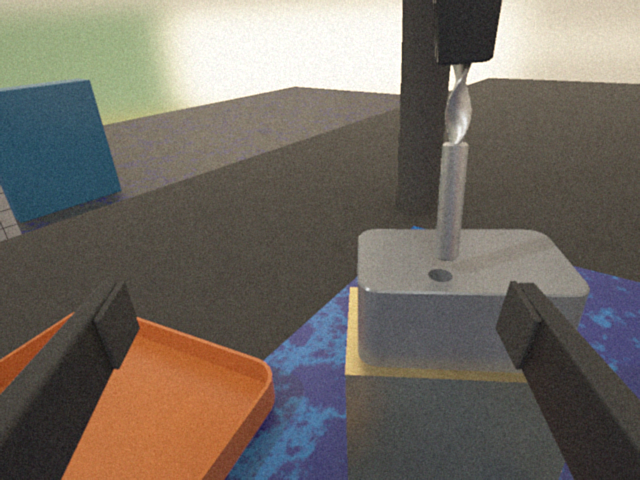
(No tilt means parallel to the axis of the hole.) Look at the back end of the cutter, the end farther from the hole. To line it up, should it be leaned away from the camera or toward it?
Toward it

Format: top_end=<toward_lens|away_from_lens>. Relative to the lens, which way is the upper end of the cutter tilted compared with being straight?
top_end=away_from_lens

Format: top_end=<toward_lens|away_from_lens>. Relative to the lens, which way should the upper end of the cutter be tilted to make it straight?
top_end=toward_lens

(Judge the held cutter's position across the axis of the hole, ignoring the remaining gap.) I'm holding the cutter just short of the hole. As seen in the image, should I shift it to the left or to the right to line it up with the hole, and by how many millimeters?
To the left, 2 mm

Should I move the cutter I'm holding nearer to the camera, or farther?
I should move it nearer.

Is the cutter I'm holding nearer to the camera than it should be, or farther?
It's farther than it should be.

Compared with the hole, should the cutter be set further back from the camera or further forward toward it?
Further forward
